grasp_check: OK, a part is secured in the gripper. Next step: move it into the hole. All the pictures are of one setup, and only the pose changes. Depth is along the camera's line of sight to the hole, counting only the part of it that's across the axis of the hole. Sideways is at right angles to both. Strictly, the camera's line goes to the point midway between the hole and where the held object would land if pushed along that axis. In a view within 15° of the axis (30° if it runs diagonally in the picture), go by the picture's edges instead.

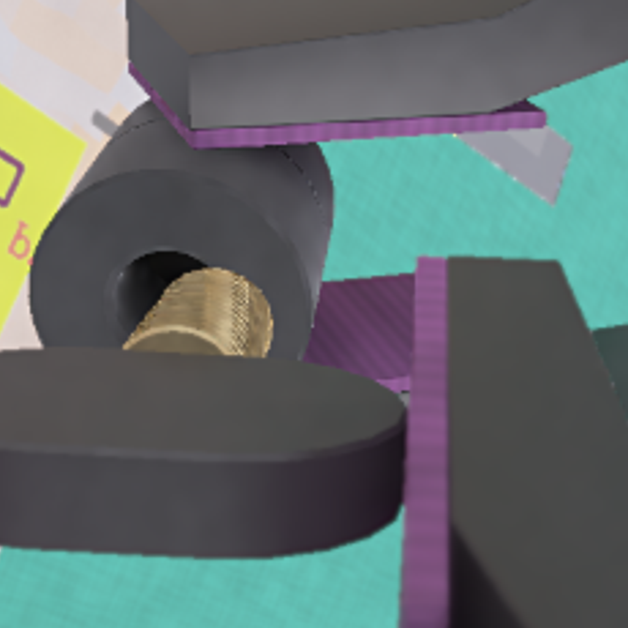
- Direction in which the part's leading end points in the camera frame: [-0.01, -0.26, 0.97]

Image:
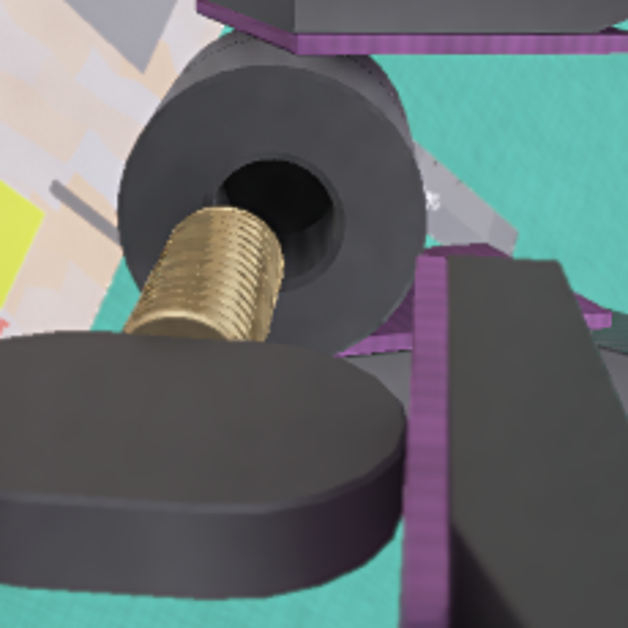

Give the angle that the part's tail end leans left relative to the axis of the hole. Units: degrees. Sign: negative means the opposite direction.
3
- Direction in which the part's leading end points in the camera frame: [0.03, -0.44, 0.90]

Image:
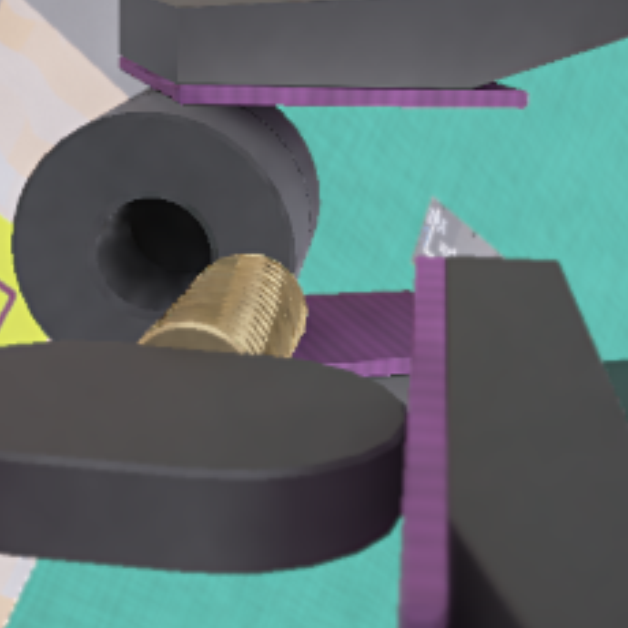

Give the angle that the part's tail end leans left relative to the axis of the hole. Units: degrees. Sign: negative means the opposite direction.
4
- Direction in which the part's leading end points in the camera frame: [0.08, -0.30, 0.95]

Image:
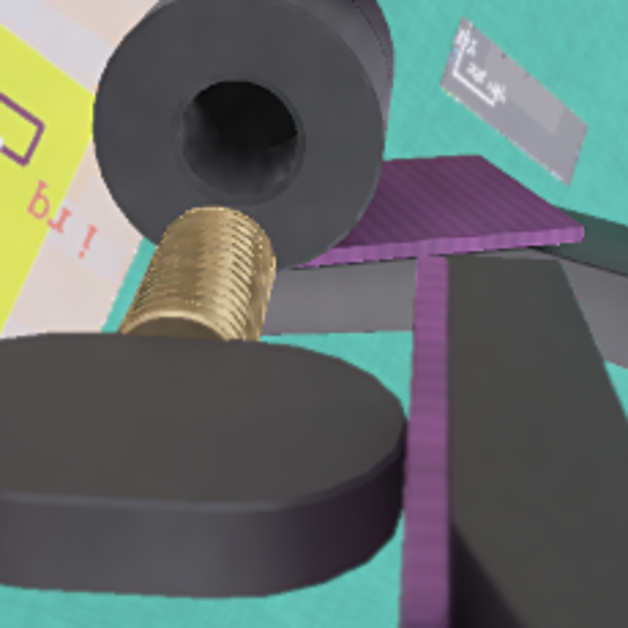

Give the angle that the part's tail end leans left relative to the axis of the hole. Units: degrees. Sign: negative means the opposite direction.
-1
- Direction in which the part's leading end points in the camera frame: [0.01, -0.44, 0.90]

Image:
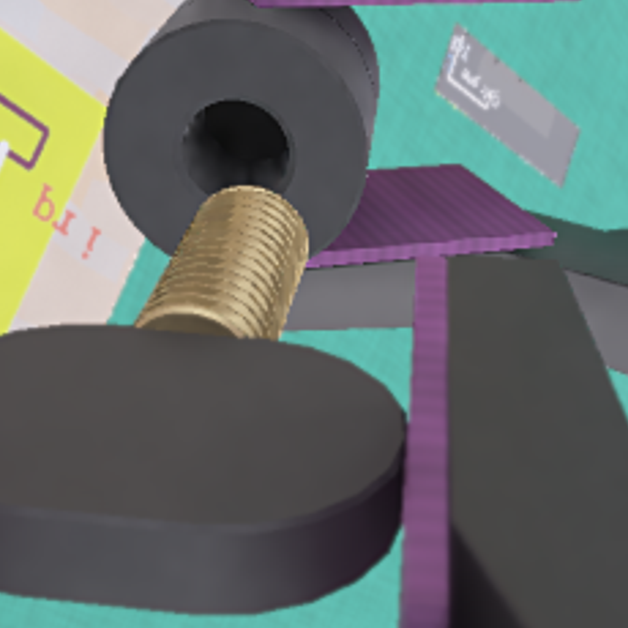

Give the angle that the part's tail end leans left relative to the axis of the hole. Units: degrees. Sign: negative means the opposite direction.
2
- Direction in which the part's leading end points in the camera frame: [0.09, -0.49, 0.86]

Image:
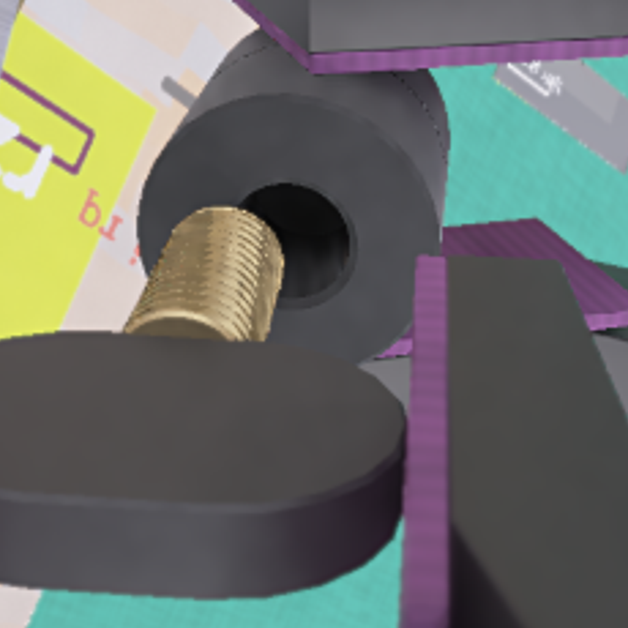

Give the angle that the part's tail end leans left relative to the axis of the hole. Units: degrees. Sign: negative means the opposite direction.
-1
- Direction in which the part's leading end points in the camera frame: [0.03, -0.44, 0.90]

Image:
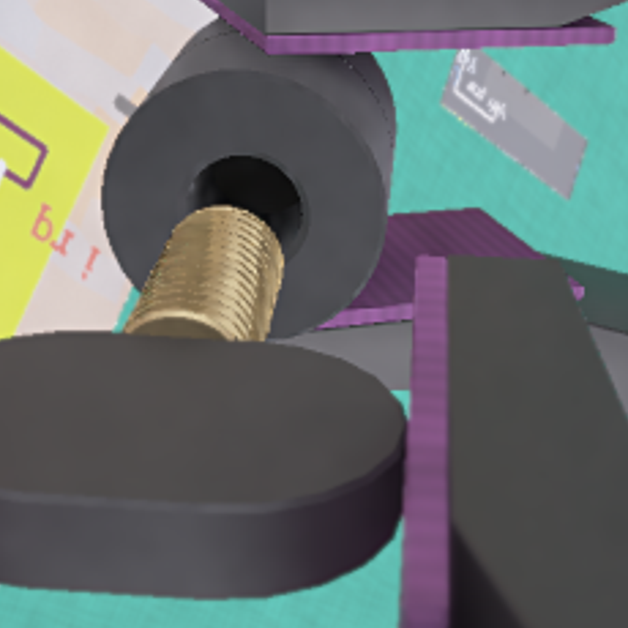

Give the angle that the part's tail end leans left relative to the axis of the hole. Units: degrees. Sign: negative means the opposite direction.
0
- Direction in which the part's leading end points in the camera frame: [0.03, -0.44, 0.90]

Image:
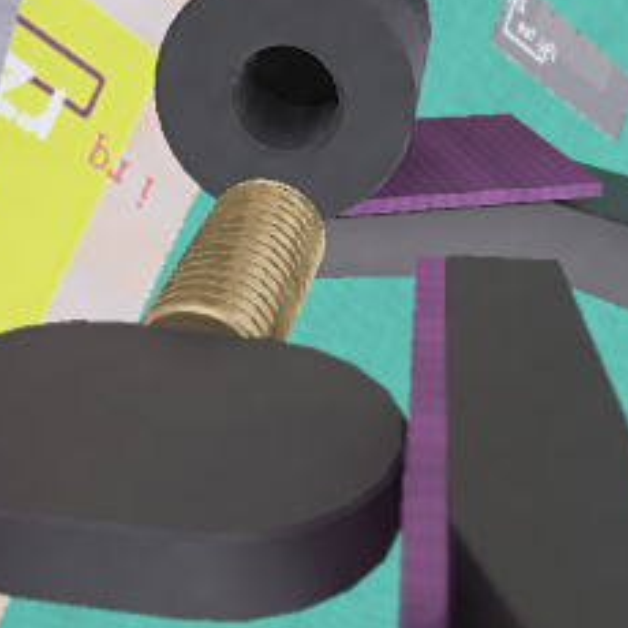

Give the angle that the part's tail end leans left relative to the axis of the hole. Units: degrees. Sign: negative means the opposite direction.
2
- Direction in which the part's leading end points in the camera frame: [0.14, -0.51, 0.85]
